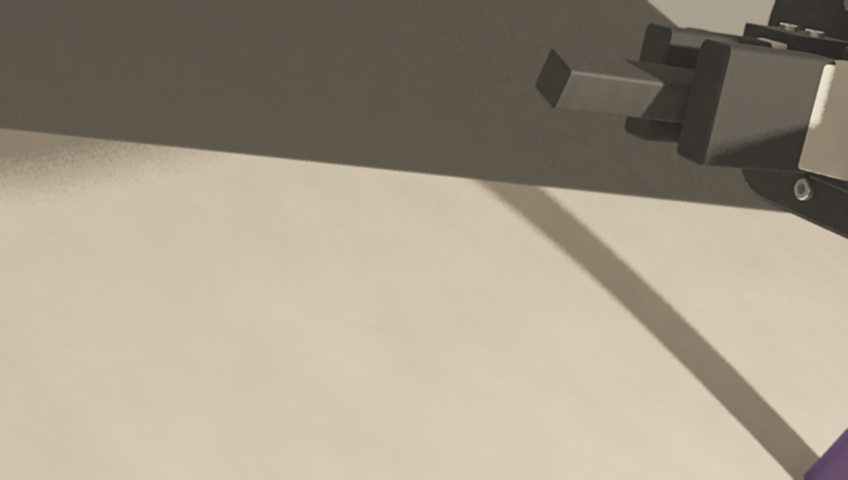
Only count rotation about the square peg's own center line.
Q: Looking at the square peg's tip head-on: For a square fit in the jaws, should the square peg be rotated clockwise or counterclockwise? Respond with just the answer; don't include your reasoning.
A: counterclockwise

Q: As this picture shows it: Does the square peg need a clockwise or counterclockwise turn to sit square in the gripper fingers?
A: counterclockwise
